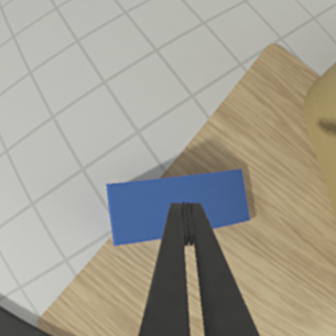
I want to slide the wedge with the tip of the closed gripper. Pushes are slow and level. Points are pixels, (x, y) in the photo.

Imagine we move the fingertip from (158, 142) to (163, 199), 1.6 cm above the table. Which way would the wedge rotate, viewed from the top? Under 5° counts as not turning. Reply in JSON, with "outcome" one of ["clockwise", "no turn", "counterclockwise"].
{"outcome": "no turn"}
